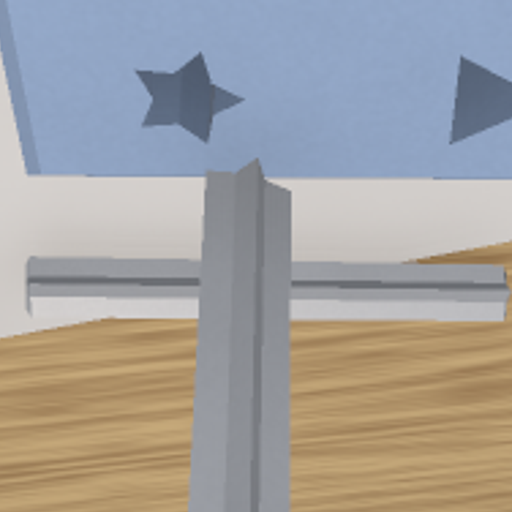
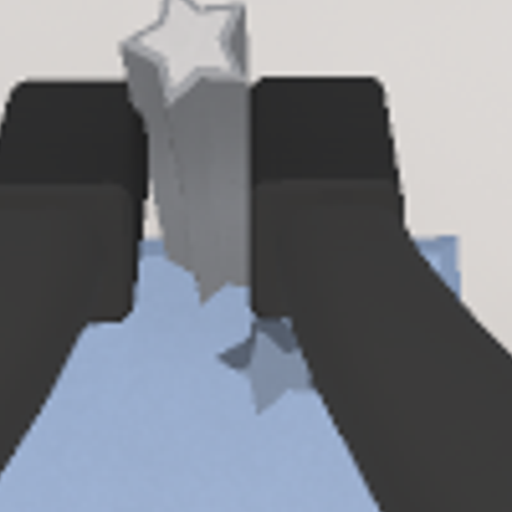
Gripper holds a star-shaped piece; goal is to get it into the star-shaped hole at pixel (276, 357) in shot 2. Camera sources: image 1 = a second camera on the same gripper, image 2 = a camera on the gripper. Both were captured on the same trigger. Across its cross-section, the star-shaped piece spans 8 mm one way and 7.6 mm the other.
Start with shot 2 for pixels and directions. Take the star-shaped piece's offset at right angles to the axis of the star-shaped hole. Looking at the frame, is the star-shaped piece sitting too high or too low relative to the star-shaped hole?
Too high
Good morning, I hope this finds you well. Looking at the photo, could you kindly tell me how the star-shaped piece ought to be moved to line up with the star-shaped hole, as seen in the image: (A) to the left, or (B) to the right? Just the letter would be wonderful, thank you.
B
